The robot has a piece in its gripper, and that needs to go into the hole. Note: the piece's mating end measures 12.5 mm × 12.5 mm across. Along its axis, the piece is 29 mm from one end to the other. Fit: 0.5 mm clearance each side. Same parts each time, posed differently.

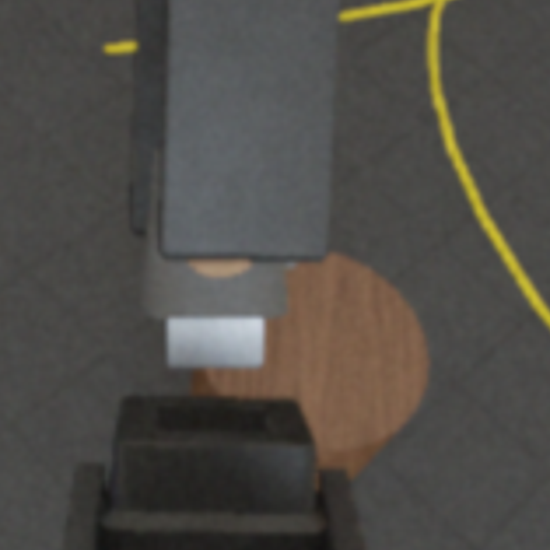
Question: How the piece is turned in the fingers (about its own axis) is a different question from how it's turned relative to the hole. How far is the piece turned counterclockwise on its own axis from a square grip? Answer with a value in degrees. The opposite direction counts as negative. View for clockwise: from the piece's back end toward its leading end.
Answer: -7
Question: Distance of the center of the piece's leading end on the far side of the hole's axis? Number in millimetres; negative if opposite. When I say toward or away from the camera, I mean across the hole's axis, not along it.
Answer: 14
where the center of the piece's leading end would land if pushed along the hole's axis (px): x=211, y=392
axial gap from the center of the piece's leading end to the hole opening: 5 mm

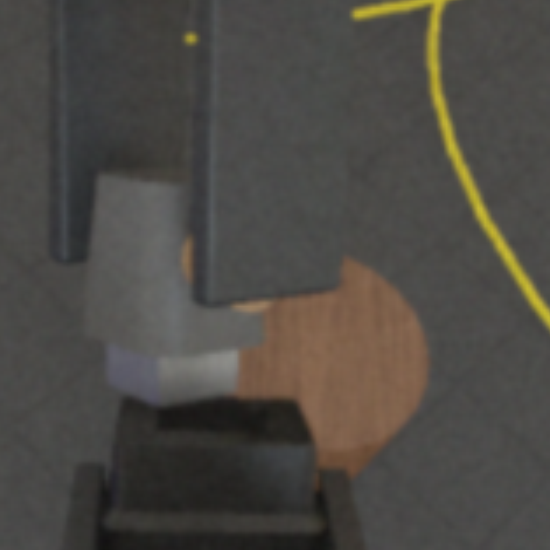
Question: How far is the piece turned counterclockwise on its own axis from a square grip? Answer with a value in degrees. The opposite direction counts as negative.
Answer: 0
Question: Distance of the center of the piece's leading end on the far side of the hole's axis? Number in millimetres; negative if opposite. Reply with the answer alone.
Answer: 8
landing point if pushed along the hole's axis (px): x=170, y=402
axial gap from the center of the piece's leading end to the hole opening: 2 mm

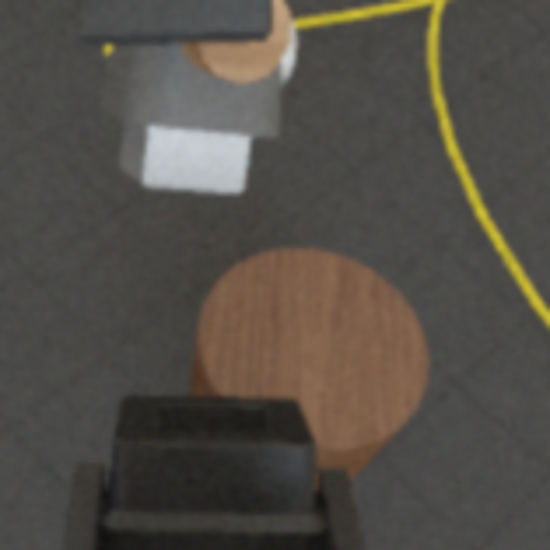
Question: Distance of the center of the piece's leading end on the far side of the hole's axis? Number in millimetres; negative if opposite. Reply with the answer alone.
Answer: 2
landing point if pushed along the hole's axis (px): x=175, y=413
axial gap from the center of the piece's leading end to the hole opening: 30 mm

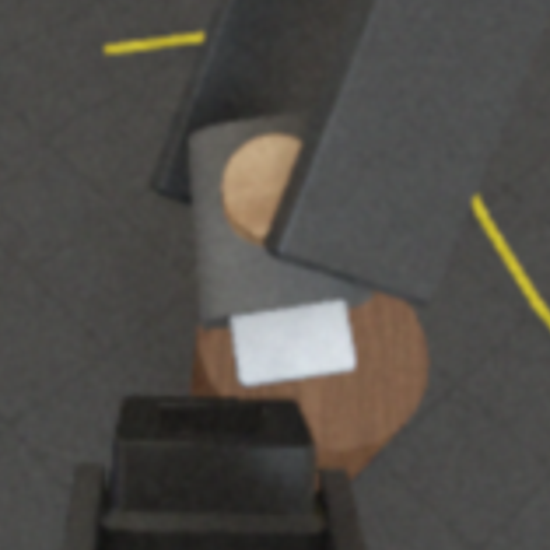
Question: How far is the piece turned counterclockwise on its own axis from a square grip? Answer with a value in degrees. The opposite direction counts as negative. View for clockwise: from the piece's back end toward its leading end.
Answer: -23
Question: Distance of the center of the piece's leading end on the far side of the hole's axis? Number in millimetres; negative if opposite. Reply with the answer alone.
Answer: -12
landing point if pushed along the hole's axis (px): x=292, y=446
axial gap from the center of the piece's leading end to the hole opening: 8 mm

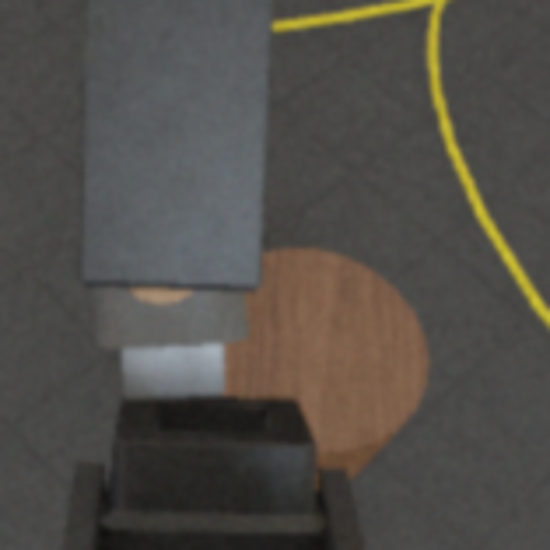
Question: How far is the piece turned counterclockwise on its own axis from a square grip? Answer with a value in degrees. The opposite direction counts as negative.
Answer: -2
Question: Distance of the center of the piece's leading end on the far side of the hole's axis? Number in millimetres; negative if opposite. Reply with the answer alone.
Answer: 5
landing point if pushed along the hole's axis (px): x=176, y=407
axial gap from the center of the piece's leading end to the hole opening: 3 mm

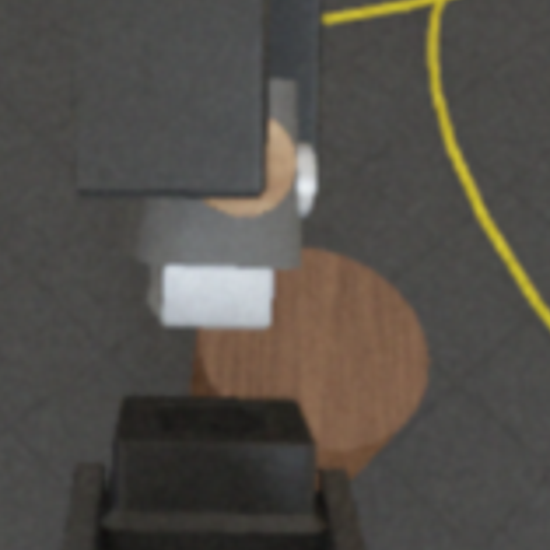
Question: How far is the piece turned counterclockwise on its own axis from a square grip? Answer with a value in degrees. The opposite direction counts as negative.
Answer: 25
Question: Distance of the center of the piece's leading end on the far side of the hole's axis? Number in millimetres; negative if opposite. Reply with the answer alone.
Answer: -5
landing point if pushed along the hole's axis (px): x=204, y=427
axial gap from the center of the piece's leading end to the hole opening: 14 mm

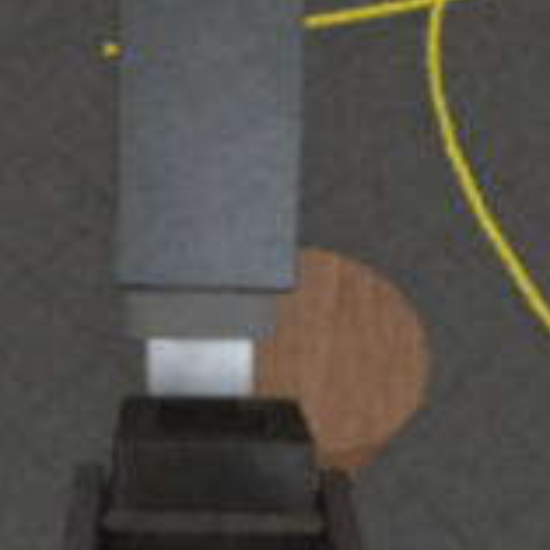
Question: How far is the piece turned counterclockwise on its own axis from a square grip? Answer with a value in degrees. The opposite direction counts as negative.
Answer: 0
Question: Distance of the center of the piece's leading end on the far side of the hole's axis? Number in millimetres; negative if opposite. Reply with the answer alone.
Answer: 3
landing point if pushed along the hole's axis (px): x=198, y=411
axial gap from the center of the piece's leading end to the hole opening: 3 mm

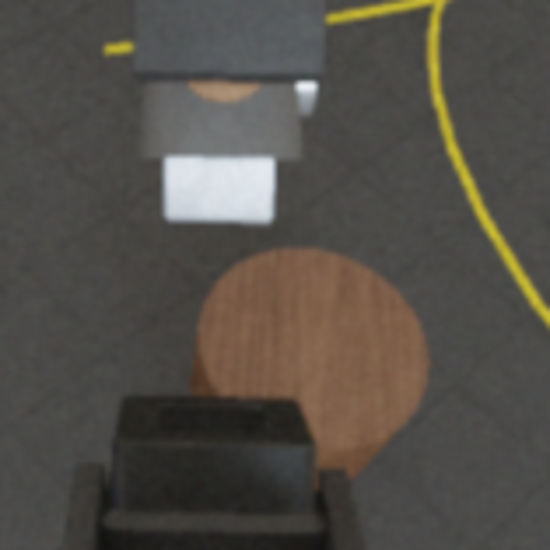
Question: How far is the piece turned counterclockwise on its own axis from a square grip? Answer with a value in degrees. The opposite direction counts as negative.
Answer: 0
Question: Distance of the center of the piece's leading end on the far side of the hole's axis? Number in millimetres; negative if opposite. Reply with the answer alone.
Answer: 0
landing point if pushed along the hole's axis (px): x=212, y=417
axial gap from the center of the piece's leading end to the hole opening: 25 mm
